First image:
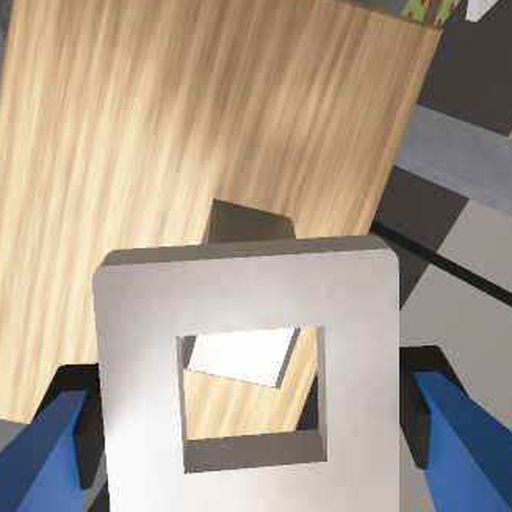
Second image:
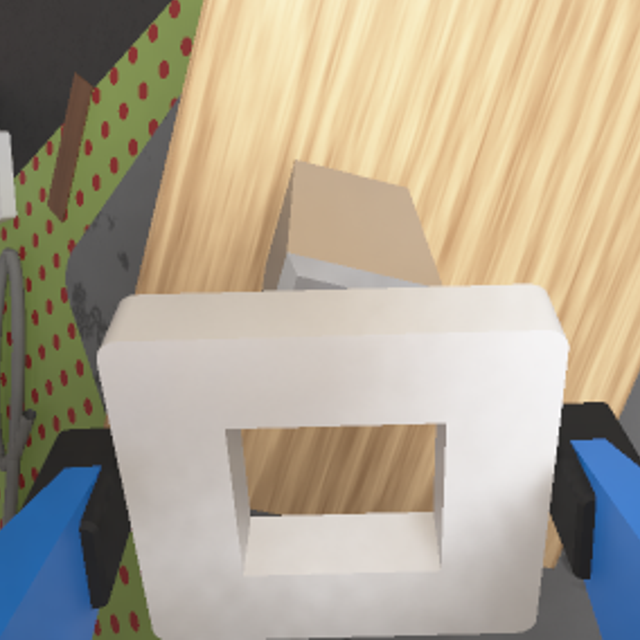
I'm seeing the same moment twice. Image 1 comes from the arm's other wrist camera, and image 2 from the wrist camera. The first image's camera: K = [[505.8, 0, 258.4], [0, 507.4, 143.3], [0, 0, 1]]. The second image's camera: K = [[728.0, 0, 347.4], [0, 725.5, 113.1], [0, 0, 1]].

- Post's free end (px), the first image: (243, 340)
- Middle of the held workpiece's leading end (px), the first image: (251, 372)
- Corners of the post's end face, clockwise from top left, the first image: (210, 291), (300, 311), (274, 386), (187, 368)
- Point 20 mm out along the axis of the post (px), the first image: (244, 419)
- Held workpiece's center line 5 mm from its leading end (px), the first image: (252, 390)
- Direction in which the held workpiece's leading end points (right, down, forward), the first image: [-0.07, -0.12, 0.99]
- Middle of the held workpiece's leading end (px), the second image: (339, 447)
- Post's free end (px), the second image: (344, 349)
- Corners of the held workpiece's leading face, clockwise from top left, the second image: (115, 293), (550, 281), (520, 571), (168, 581)
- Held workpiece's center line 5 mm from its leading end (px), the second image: (339, 483)
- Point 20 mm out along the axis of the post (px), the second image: (352, 450)
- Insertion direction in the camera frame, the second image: [-0.04, -0.25, 0.97]
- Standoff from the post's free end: 14.3 mm
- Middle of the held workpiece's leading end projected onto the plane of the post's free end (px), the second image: (335, 376)
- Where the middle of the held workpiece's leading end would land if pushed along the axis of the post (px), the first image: (249, 322)
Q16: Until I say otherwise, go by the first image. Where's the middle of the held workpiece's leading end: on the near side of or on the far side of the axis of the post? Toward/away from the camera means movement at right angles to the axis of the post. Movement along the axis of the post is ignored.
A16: Near side
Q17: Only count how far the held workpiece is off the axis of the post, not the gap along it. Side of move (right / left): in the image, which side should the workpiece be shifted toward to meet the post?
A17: Left
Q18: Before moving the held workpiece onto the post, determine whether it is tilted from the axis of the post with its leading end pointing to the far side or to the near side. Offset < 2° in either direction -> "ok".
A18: Far side
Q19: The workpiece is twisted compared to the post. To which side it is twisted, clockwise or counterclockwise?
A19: Counterclockwise
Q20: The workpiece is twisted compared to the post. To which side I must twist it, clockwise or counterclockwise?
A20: Clockwise
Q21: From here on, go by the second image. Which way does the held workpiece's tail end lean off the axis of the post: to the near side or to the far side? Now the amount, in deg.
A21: 9° to the far side
